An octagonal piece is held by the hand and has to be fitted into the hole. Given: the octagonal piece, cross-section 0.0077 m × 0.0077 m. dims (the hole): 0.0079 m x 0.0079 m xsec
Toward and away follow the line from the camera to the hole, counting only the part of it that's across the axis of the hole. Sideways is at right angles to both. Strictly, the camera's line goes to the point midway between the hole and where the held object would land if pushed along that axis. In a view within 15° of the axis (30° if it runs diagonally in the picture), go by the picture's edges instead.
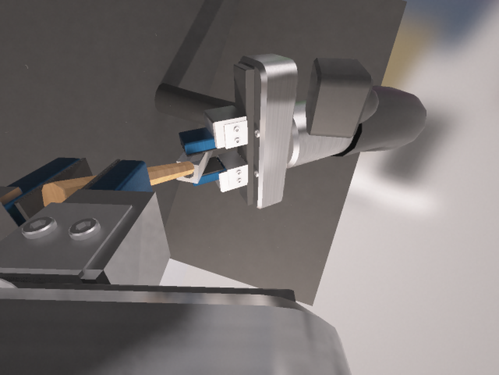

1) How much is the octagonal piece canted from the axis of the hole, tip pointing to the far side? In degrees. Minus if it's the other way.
16.0
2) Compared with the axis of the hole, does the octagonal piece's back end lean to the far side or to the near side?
near side
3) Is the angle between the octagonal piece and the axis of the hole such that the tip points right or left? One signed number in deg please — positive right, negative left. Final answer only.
17.6
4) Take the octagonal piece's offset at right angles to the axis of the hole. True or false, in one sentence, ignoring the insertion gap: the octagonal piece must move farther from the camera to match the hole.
True, it must move farther from the camera.
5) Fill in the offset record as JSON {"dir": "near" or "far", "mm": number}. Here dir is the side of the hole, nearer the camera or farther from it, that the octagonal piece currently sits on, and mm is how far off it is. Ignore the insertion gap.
{"dir": "near", "mm": 5.5}
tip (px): [188, 167]
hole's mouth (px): [187, 172]
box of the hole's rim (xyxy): [181, 167, 193, 178]
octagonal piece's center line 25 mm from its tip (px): [166, 172]
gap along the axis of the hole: 2.7 mm
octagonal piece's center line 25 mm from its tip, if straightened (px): [173, 191]
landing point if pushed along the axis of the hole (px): [189, 165]
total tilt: 23.6°
